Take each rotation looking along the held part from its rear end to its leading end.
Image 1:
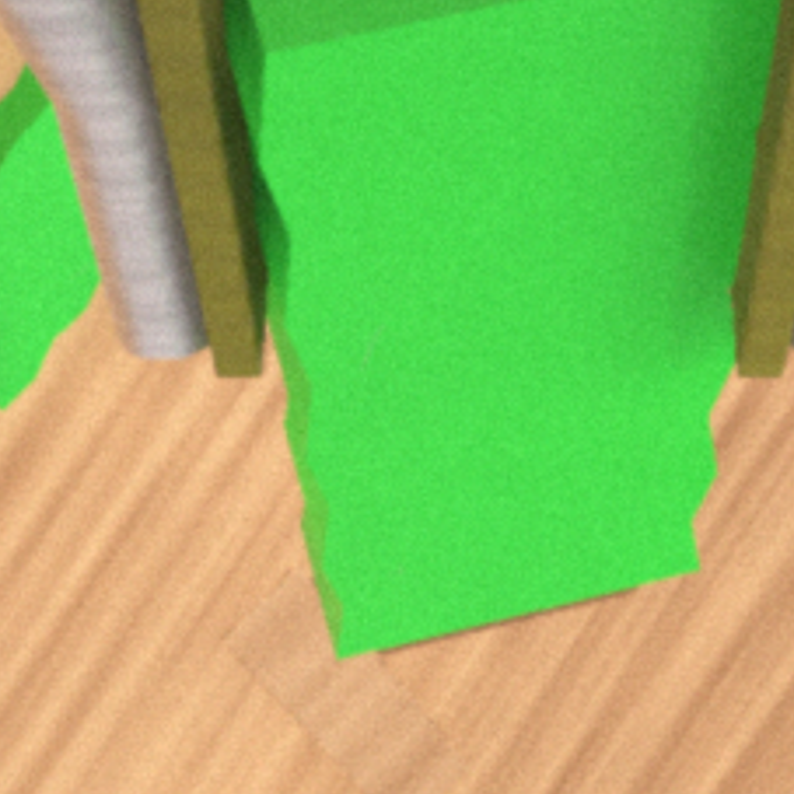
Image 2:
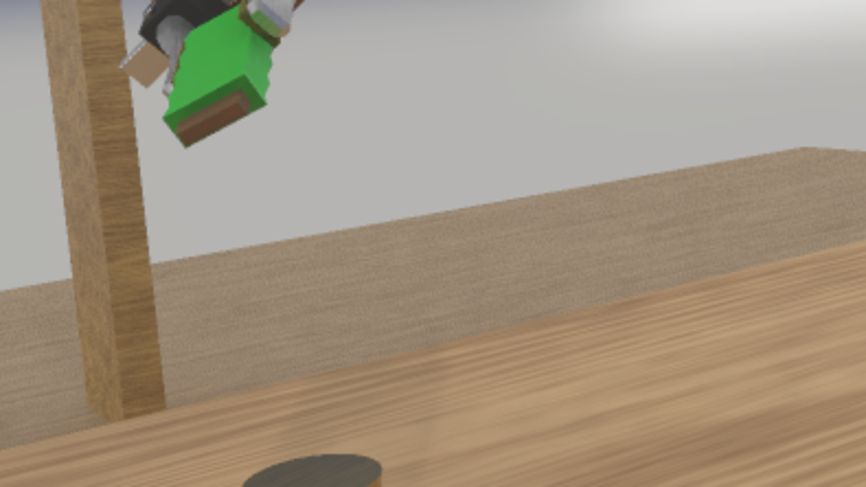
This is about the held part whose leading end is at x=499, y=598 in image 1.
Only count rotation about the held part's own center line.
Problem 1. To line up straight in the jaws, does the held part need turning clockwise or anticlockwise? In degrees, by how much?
Clockwise, 15.5 degrees
